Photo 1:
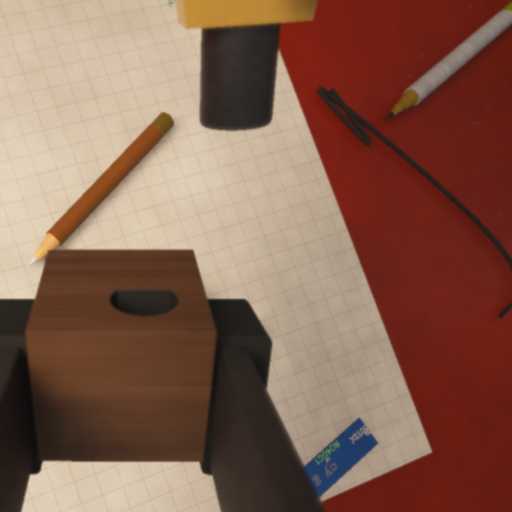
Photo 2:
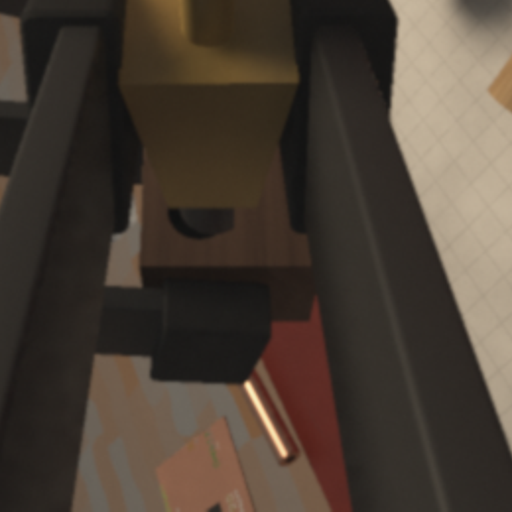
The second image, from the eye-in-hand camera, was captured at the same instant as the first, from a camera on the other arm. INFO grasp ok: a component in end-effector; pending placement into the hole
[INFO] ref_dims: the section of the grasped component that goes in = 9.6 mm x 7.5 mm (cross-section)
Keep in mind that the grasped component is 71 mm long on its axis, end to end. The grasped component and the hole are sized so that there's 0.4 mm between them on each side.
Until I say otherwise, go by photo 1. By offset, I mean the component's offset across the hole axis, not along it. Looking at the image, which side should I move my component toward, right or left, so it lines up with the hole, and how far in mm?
Left, 11.4 mm
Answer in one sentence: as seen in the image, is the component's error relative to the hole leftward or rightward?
Its error is rightward.
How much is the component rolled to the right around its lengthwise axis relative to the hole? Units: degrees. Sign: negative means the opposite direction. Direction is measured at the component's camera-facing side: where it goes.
0
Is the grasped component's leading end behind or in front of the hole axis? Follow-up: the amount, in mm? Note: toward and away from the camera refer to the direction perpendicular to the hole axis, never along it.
behind, 3.7 mm
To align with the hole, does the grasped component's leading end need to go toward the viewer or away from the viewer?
toward
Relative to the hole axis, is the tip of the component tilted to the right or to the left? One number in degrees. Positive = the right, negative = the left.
3
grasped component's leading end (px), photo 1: (235, 122)
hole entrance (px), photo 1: (143, 299)
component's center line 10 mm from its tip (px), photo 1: (239, 38)
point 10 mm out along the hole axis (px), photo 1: (145, 237)
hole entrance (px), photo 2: (199, 209)
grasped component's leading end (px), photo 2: (213, 204)
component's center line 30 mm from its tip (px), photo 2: (209, 68)
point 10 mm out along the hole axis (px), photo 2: (198, 180)
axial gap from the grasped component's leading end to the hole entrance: 25.3 mm
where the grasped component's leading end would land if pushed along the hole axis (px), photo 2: (213, 277)
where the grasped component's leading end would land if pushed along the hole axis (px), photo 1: (217, 292)
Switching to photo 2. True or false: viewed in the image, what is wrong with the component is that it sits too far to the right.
True
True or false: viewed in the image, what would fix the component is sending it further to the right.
False
